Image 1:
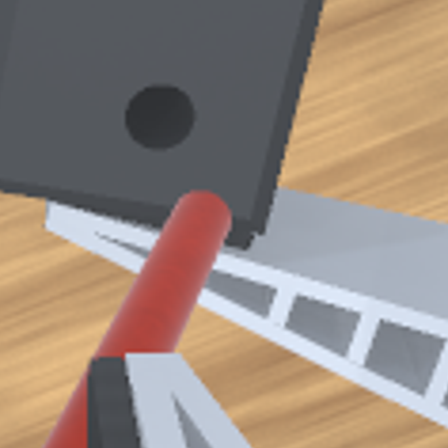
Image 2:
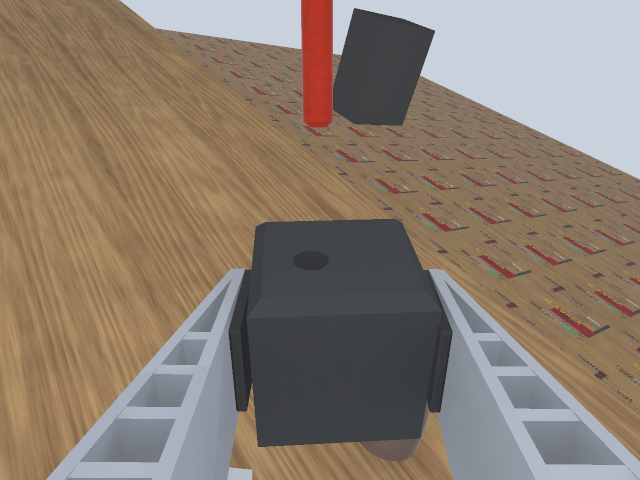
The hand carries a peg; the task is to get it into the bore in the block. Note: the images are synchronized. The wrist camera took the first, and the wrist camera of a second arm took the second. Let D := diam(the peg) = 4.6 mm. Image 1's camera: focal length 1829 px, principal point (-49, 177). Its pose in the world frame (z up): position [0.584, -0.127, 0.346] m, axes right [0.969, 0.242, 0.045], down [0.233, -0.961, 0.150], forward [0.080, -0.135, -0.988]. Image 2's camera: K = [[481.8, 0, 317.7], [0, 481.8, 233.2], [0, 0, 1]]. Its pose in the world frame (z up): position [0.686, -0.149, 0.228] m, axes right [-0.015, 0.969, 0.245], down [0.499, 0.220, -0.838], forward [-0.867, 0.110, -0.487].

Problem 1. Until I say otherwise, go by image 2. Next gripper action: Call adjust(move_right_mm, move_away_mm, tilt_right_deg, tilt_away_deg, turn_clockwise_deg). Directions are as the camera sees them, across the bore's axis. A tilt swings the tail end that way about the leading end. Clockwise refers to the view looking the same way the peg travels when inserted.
adjust(-1.1, 0.9, 1, -16, 0)
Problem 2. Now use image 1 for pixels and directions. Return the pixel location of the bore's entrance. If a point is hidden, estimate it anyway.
(160, 117)
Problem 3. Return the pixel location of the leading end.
(203, 215)
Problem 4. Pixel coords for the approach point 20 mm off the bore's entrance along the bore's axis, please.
(182, 203)
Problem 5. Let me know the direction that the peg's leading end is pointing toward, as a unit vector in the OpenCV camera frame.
[0.29, -0.31, 0.90]
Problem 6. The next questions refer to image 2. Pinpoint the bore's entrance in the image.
(310, 260)
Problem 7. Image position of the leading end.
(318, 127)
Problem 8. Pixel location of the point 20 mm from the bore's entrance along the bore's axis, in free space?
(310, 153)
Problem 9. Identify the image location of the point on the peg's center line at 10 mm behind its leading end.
(317, 56)
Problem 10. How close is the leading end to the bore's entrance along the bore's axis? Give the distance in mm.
25 mm
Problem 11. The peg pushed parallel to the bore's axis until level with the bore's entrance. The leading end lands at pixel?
(317, 263)
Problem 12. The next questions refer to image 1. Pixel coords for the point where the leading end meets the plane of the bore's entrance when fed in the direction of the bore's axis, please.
(173, 108)
